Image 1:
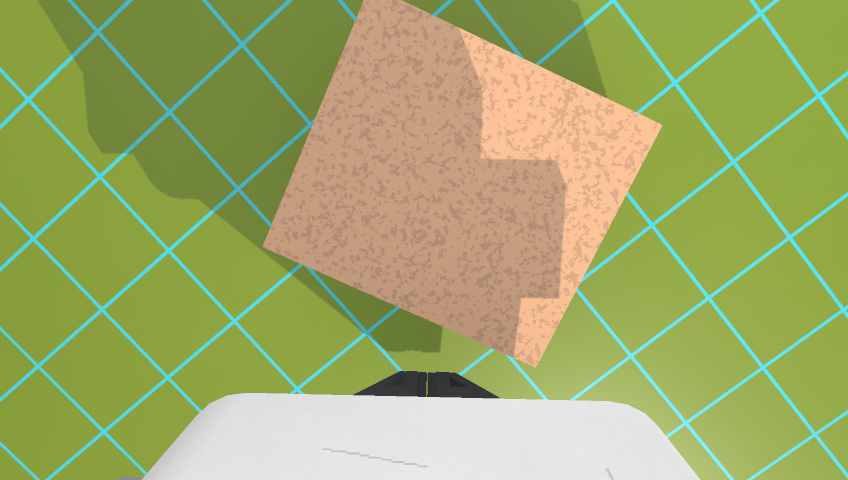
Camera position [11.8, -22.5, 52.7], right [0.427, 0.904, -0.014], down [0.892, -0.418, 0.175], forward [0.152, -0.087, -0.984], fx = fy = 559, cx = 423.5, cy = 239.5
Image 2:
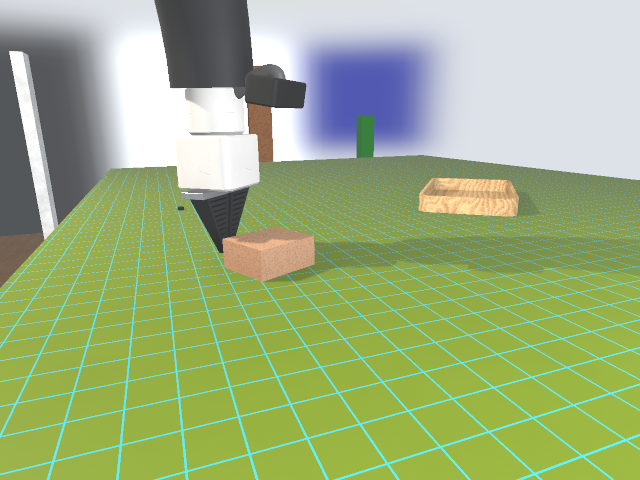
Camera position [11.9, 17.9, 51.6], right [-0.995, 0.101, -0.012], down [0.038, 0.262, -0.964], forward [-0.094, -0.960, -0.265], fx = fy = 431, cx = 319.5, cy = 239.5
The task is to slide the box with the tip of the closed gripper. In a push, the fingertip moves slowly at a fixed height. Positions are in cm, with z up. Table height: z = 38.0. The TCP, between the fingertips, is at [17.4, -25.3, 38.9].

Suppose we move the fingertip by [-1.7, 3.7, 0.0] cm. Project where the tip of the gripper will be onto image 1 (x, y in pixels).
[530, 266]

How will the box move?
It slides, and turns counterclockwise by about 25° (seen from above).

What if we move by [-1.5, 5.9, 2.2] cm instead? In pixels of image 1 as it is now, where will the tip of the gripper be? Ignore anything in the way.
[649, 253]
